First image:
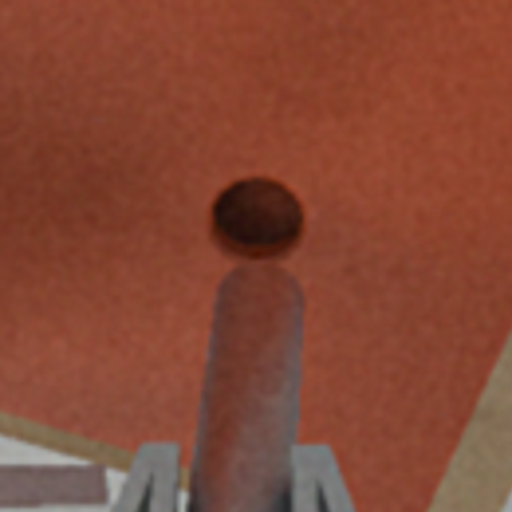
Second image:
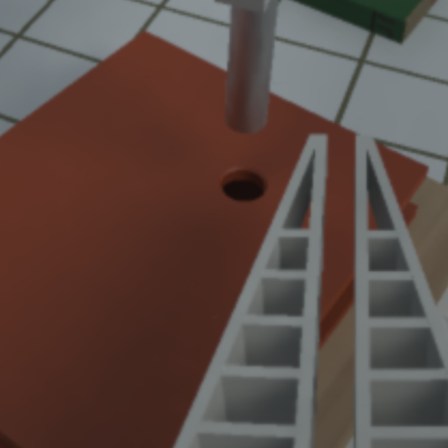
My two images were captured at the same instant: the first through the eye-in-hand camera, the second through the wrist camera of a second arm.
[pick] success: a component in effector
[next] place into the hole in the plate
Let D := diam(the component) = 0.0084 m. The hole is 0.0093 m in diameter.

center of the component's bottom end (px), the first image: [259, 301]
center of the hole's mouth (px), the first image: [256, 221]
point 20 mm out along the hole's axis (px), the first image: [255, 319]
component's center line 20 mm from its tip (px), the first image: [248, 416]
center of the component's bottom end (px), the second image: [245, 118]
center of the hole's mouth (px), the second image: [243, 183]
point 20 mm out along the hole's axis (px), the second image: [249, 113]
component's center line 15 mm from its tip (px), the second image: [250, 61]
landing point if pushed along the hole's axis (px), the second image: [240, 181]
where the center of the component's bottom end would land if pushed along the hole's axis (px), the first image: [260, 214]
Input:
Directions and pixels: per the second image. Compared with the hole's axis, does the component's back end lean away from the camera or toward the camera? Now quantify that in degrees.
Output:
2.5 degrees toward
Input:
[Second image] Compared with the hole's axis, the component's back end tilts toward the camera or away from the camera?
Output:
toward
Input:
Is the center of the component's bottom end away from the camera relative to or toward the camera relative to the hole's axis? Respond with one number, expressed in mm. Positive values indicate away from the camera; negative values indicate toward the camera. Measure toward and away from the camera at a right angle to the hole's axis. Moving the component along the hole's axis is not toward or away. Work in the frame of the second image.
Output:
0.5
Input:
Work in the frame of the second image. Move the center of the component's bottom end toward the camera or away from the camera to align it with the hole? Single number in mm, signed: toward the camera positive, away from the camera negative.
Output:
0.5
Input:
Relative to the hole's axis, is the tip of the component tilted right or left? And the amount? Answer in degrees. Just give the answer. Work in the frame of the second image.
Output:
0.5 degrees right
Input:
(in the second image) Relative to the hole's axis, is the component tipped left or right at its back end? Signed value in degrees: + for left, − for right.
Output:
0.5
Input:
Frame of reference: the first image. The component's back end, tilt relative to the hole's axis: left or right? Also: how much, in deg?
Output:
2.5 degrees left
